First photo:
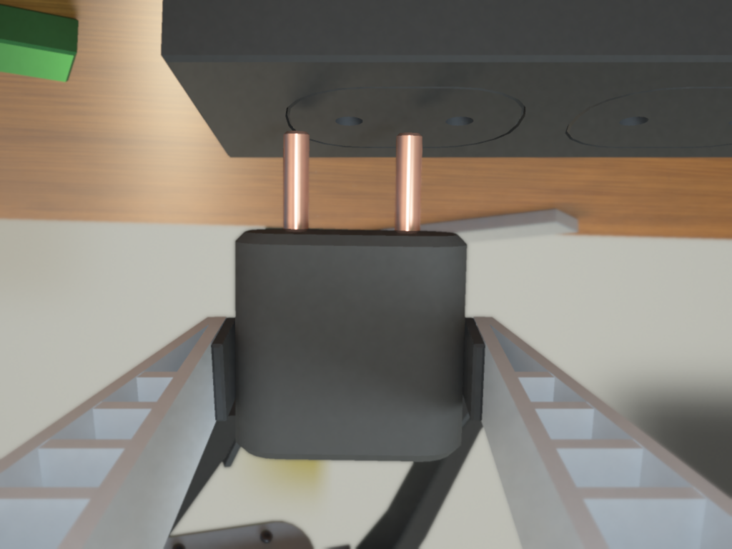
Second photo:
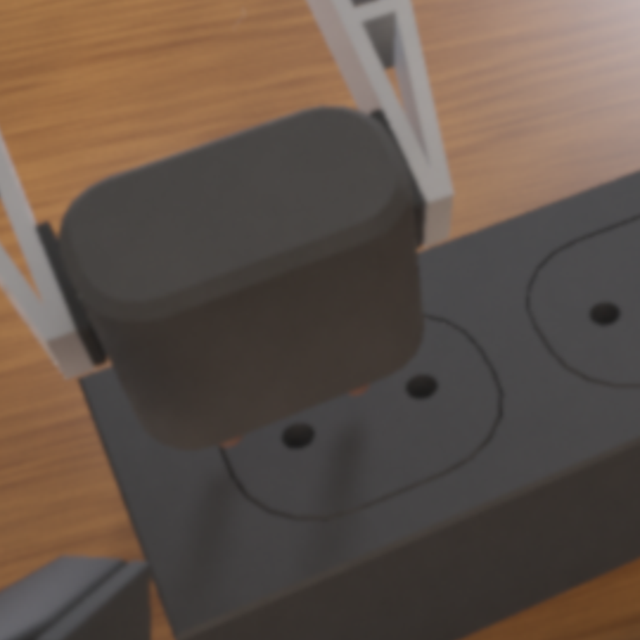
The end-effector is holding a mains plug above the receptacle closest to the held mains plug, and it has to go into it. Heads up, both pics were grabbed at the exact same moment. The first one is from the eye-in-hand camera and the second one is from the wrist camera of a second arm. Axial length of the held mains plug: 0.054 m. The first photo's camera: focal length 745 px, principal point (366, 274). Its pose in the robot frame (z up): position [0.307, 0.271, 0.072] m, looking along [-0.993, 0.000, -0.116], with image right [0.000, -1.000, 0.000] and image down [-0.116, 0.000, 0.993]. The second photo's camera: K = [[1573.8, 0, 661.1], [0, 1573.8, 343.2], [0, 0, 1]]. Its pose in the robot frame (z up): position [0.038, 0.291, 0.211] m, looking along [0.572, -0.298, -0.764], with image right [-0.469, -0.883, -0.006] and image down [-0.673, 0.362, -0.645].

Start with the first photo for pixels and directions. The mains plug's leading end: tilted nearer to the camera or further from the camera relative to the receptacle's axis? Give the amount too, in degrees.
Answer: nearer, 13°
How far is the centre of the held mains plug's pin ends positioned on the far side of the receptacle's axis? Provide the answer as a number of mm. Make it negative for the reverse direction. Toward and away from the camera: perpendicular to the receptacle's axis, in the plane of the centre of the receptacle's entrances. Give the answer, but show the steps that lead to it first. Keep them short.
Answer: The first photo: leading end at (352, 132), receptacle at (404, 121)
The second photo: leading end at (292, 408), receptacle at (360, 411)
Let g be the gap along the axis, d the offset away from the first photo's camera, and s the offset to the right in the first photo
s ≈ -8.7 mm
In the first photo it looks 1.7 mm out along the axis: 0.95 g + 0.31 d + 0.01 s = 1.7
In the second photo it looks 2.7 mm out along the axis: 0.63 g - 0.76 d + 0.15 s = 2.7
Solving: g = 2.8 mm, d = -2.9 mm
Final answer: -2.9
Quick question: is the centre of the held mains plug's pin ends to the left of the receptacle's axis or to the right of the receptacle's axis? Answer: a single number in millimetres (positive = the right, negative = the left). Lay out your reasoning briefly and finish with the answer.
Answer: Leading end at (352, 132), receptacle at (404, 121)
Gap along the axis ≈ 2.9 mm
Pushed straight in, it lands at (352, 116)
Its miss has a component of 51.4 px to the left
Scale that way ≈ 5.87 px/mm
Offset = 51.4 / 5.87 = 8.8 mm
Final answer: -8.8
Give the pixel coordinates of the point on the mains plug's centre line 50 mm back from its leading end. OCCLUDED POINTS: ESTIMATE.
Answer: (349, 421)
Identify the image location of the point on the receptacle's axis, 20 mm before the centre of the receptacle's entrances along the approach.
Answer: (405, 235)
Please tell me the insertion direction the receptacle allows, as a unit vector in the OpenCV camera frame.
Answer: [0.00, -0.99, 0.12]
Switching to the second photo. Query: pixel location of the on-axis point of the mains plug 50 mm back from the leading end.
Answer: (241, 220)
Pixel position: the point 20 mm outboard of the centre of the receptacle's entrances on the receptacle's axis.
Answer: (338, 320)
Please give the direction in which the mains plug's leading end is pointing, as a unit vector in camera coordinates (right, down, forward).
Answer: [-0.09, 0.47, 0.88]
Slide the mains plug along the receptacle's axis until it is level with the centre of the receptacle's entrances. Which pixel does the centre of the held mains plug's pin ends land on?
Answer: (296, 420)
